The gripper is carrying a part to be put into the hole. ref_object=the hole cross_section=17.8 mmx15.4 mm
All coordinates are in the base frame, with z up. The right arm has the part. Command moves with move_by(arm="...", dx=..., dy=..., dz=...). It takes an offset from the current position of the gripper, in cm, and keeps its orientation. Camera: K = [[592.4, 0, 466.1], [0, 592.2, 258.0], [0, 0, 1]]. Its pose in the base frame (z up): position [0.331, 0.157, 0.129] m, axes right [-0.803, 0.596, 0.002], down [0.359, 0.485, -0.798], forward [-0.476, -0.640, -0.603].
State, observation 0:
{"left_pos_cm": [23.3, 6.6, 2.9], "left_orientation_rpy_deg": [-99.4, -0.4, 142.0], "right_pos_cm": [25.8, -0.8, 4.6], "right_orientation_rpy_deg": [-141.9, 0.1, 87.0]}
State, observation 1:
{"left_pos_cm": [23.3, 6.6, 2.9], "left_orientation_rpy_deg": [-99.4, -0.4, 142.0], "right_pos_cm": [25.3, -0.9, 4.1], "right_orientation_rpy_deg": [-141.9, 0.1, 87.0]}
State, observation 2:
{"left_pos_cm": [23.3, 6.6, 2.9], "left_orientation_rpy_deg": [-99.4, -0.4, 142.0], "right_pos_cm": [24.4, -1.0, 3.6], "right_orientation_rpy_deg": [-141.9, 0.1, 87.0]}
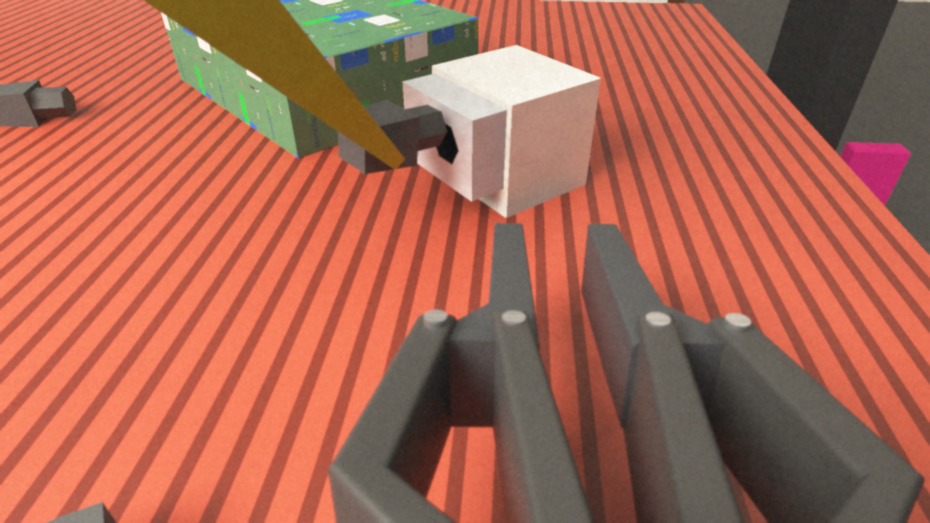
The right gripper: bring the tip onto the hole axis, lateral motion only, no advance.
move_by(arm="right", dx=0.0, dy=0.1, dz=-0.8)
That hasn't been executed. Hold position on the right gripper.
move_by(arm="right", dx=0.0, dy=0.0, dz=0.0)
